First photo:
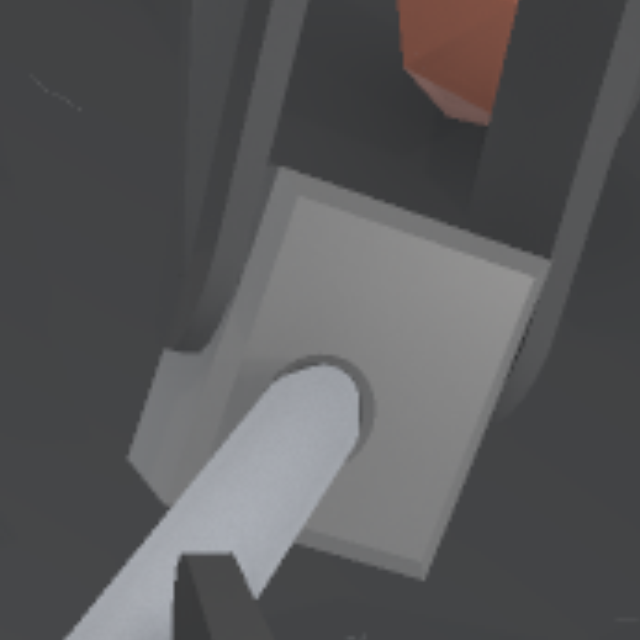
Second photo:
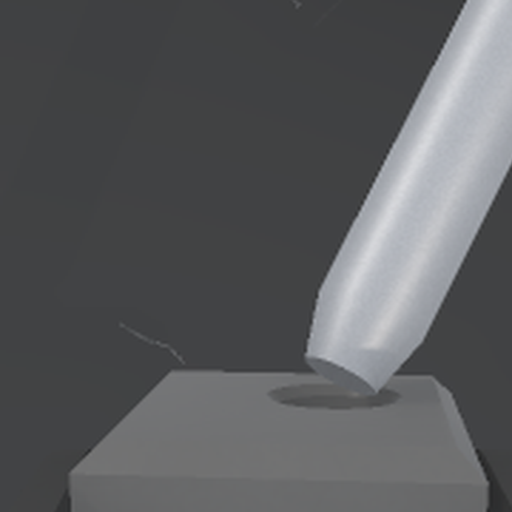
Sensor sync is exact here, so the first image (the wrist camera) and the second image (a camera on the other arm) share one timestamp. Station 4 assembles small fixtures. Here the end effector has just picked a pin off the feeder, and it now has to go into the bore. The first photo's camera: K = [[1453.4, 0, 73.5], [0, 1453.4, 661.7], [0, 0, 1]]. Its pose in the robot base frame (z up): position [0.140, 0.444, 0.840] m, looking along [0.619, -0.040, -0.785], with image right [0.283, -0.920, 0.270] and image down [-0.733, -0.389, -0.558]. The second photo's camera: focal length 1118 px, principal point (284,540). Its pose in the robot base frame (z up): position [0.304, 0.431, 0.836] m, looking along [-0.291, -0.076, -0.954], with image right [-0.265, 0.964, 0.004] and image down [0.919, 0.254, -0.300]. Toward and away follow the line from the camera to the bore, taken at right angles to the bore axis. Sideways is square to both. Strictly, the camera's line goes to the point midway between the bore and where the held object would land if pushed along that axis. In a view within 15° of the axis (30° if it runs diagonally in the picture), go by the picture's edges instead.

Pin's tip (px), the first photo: (325,397)
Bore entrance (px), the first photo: (317,414)
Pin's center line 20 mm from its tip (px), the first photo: (266,479)
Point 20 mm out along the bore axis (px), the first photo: (378,452)
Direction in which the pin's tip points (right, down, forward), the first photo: [0.40, -0.51, 0.76]
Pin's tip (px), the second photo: (340,376)
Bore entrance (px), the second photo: (334,395)
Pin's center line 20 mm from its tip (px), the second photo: (437,183)
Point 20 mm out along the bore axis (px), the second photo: (339,166)
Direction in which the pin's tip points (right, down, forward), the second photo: [-0.45, 0.89, -0.07]
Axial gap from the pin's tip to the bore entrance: 2.1 mm
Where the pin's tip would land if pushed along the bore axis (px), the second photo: (339,399)
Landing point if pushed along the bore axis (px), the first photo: (319,394)
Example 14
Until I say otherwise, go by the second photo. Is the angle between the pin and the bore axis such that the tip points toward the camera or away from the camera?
Toward
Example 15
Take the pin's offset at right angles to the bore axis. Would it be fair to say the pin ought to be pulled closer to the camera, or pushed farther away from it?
pushed
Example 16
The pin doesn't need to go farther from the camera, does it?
Yes, it does.
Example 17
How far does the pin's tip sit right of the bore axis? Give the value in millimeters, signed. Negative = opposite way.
0.5
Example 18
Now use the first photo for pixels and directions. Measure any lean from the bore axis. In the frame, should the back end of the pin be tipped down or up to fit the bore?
up
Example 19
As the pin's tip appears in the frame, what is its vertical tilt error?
Tip tilted up
